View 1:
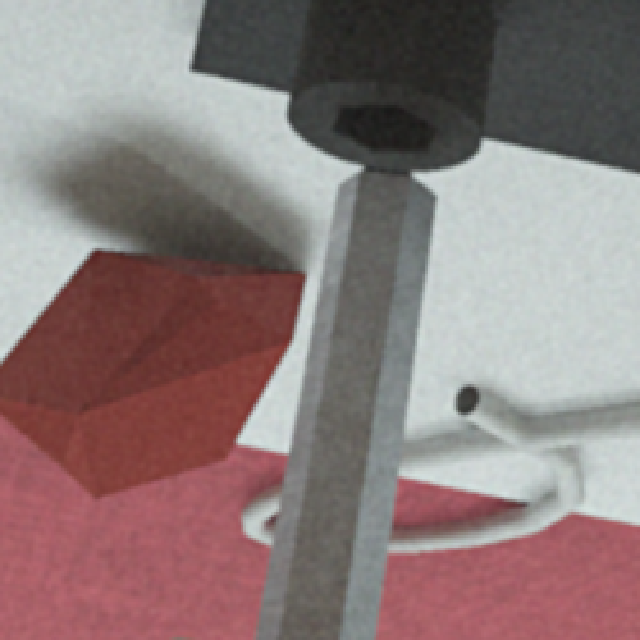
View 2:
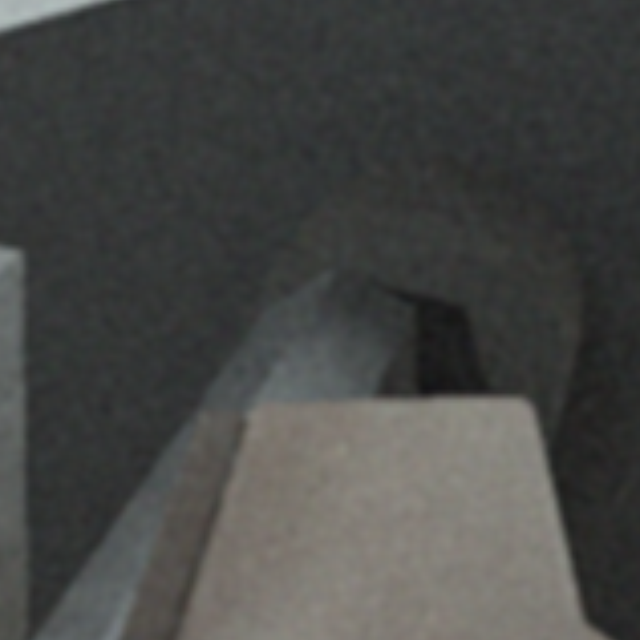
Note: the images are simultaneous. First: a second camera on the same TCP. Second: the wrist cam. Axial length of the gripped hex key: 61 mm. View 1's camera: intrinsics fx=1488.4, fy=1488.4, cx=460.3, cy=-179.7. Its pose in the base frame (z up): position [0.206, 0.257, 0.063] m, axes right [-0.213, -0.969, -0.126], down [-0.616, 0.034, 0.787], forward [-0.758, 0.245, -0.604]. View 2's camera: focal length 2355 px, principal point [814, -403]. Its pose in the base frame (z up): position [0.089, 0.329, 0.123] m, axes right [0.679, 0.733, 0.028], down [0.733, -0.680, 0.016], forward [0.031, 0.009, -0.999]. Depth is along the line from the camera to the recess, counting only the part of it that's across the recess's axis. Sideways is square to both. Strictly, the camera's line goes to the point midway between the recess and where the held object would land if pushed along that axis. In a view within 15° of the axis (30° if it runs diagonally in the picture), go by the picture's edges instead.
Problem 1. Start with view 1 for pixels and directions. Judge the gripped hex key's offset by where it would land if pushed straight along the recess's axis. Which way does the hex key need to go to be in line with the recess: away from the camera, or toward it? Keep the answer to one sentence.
It needs to go toward the camera.
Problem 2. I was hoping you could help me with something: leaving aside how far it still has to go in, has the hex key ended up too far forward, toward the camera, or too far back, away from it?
back
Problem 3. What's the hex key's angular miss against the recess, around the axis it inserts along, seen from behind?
15 degrees clockwise
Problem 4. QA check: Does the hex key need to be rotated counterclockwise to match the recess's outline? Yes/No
Yes
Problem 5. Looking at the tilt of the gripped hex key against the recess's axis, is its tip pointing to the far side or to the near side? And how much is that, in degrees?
near side, 1°
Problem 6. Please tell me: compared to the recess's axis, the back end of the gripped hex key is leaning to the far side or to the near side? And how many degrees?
far side, 1°
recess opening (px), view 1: [384, 129]
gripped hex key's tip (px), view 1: [388, 185]
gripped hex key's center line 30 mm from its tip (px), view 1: [318, 617]
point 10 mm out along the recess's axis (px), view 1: [362, 254]
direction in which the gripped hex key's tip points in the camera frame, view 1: [0.12, -0.80, 0.59]
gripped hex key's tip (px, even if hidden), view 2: [342, 349]
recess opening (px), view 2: [401, 374]
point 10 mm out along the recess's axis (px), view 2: [366, 456]
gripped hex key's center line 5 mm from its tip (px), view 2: [321, 386]
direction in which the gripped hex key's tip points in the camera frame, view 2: [-0.02, 0.00, 1.00]
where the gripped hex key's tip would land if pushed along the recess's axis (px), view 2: [353, 326]
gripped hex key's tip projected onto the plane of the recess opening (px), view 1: [394, 147]
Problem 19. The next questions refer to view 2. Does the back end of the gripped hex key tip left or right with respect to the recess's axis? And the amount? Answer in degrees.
left, 1°
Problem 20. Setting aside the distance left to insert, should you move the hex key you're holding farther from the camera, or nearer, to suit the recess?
Farther
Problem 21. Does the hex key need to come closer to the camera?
No.
